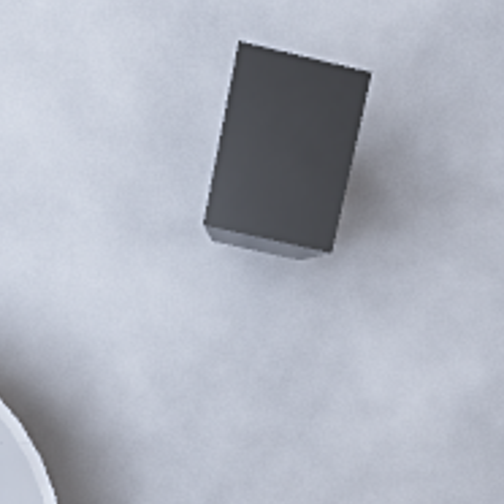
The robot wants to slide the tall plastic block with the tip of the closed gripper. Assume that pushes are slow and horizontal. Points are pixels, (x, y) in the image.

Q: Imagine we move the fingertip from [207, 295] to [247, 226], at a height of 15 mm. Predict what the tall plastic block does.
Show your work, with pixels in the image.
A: In the image, it goes mostly up.
The center of mass is at [275, 174]. Projected to the push's height, it's at [270, 186].
The push's line passes through the center of mass.
Pushing up, through the center of mass, slides it with almost no turn.
Answer: It slides along with almost no turn.
